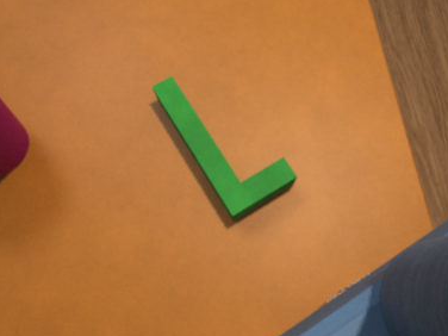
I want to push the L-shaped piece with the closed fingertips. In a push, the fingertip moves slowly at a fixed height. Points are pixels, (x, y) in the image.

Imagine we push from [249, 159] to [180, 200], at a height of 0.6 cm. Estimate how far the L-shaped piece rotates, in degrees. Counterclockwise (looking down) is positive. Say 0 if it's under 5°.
-38
